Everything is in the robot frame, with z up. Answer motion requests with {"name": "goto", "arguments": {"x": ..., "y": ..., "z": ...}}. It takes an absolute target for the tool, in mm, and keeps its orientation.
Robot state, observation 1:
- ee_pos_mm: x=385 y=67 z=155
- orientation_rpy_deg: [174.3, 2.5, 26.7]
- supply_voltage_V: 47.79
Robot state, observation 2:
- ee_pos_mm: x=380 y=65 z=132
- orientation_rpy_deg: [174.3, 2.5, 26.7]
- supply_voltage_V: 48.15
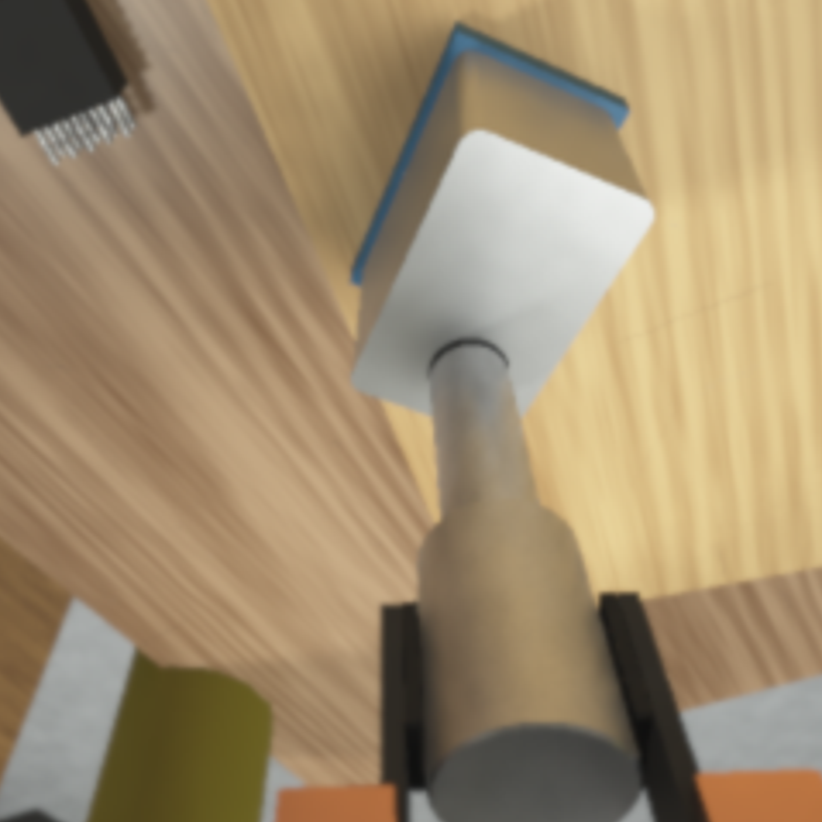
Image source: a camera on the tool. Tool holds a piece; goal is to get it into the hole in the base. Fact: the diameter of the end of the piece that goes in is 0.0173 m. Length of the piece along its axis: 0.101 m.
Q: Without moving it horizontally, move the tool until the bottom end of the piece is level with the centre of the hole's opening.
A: {"name": "goto", "arguments": {"x": 380, "y": 65, "z": 128}}

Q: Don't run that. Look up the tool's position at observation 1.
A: x=385 y=67 z=155

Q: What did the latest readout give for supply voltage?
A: 48.15 V
